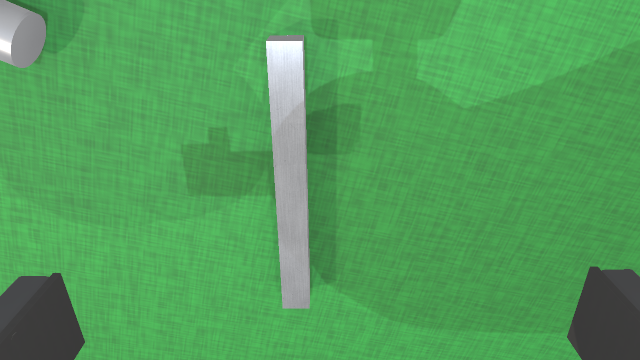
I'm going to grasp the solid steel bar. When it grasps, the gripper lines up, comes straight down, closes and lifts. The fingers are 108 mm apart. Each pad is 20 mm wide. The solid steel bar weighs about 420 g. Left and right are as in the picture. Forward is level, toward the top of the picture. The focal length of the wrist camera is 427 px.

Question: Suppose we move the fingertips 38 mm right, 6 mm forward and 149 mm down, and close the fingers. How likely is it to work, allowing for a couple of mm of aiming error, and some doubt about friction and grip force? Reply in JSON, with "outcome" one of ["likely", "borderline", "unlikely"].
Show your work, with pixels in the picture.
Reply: Open fingertips: (291, 97) and (498, 94)
Their height above the table: 6 mm
Way in: a finger hits the solid steel bar at (290, 121).
Answer: {"outcome": "unlikely"}
